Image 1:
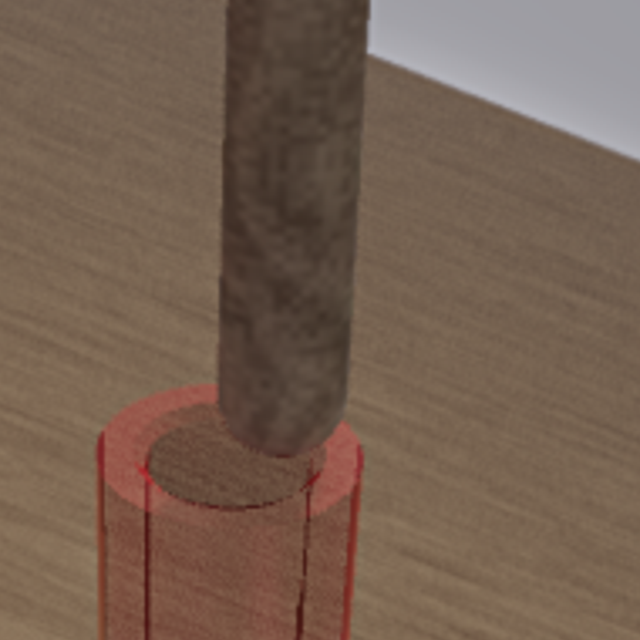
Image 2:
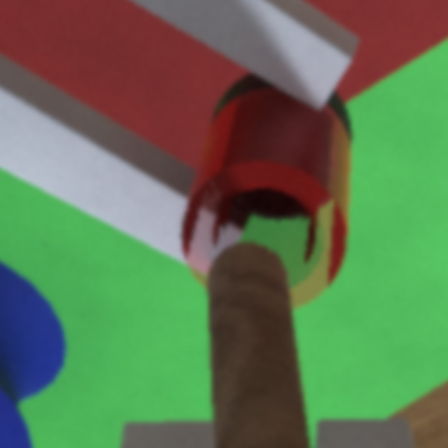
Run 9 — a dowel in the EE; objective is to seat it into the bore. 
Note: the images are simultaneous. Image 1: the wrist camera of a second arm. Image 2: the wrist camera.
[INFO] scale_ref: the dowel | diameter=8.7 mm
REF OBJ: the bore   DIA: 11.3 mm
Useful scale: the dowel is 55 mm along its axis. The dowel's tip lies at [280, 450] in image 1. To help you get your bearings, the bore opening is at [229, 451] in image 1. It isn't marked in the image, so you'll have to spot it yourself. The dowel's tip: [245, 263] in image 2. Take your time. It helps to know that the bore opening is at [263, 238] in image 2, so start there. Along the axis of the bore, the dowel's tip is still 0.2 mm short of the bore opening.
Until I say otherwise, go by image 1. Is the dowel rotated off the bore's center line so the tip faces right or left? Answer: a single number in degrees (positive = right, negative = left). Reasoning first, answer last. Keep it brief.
Tip at [280, 450]
20 mm back along its center line: [291, 162]
If it were straight, that would be at [293, 178]
The difference has a component of 2.0 px left
At about 16.07 px/mm, that's 2.0 / 16.07 = 0.1 mm
Its tail end leans asin(0.1 / 20) = 0° that way
Answer: 0
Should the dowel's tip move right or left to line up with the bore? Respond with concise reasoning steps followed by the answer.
Tip at [280, 450], bore at [229, 451]
Gap along the axis ≈ 0.2 mm
Pushed straight in, it lands at [279, 453]
Its miss has a component of 50.7 px right
Scale that way ≈ 14.81 px/mm
Offset = 50.7 / 14.81 = 3.4 mm
Answer: left
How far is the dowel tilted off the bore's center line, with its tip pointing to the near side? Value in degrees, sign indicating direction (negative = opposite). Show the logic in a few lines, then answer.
If it were straight, the dowel would be seen about 57° from end-on
It's seen about 65° from end-on
Its tail end leans 65 - 57 = 8° to the far side, so its tip points to the near side
Answer: 8
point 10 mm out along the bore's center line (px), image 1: [233, 321]
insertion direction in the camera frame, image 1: [0.00, 0.85, 0.52]
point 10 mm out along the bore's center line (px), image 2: [256, 278]
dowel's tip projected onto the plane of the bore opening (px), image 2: [246, 262]
